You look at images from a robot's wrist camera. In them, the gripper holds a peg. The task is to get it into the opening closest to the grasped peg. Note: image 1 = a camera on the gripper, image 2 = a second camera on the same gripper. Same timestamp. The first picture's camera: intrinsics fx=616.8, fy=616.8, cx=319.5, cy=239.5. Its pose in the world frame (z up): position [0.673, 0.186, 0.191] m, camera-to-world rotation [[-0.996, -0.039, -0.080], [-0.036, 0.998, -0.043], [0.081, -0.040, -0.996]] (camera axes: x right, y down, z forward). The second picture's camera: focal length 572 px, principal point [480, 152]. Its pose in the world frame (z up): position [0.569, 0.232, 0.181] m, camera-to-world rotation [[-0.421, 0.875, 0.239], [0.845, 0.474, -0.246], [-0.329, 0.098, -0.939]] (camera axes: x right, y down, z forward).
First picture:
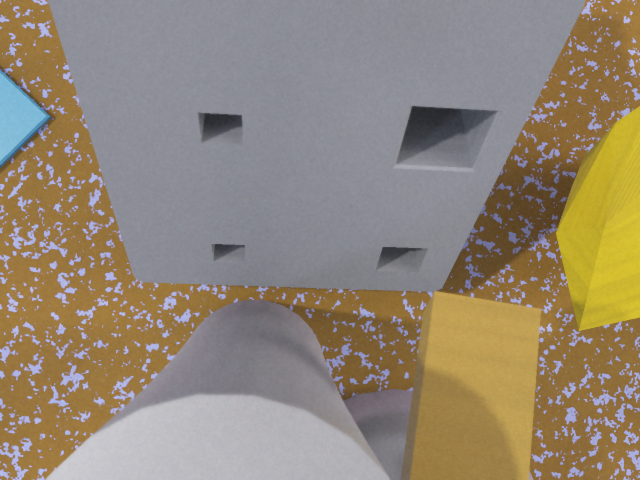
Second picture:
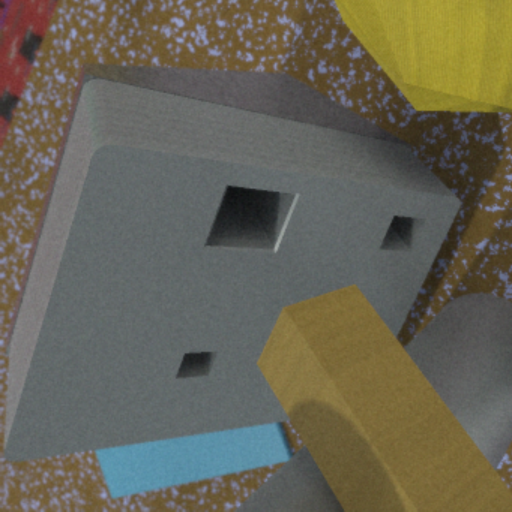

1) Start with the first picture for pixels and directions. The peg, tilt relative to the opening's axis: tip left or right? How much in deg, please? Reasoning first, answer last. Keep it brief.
Tip at [477, 311]
20 mm back along its center line: [463, 435]
If it were straight, that would be at [498, 432]
The difference has a component of 35.2 px left
At about 6.74 px/mm, that's 35.2 / 6.74 = 5.2 mm
Its back end leans asin(5.2 / 20) = 15° that way, so its tip points right
=> right, 15°
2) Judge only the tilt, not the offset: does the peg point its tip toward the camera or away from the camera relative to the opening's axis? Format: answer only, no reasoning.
toward
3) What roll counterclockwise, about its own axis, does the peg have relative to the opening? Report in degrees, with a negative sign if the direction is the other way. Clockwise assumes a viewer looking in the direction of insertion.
+6
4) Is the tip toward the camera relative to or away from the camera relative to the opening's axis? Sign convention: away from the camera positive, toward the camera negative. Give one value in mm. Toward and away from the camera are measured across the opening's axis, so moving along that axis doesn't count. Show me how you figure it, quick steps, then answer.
The first picture: tip at [477, 311], opening at [444, 141]
The second picture: tip at [307, 322], opening at [252, 220]
Let g be the gap along the axis, d the offset away from the first picture's camera, and s the offset to the right in the first picture
s ≈ 0.6 mm
In the first picture it looks 28.6 mm out along the axis: 0.74 g + 0.67 d = 28.6
In the second picture it looks 0.8 mm across the axis (right is positive): 0.96 d + 0.29 s = 0.8
Solving: g = 38.1 mm, d = 0.7 mm
=> +0.7
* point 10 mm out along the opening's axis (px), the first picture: [450, 179]
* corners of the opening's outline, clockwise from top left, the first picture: [412, 108], [497, 113], [472, 170], [395, 166]
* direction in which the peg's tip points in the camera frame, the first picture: [0.18, -0.93, 0.32]
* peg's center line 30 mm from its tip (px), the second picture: [396, 455]
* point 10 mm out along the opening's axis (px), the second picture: [264, 244]
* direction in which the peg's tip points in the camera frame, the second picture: [-0.64, -0.63, 0.44]
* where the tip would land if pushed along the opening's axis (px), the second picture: [255, 218]
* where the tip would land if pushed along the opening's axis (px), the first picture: [447, 142]
